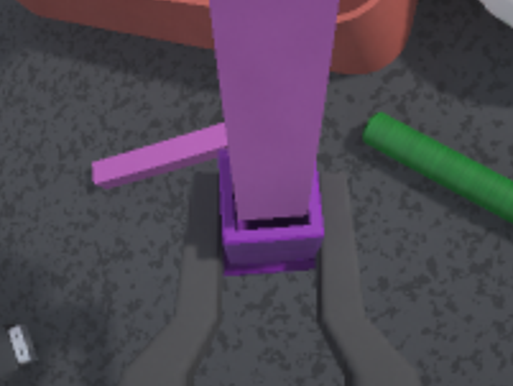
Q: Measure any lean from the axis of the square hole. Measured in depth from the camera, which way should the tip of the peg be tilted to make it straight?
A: Away from the camera
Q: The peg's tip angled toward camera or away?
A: toward
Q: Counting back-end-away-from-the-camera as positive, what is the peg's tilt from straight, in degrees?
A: 6 degrees
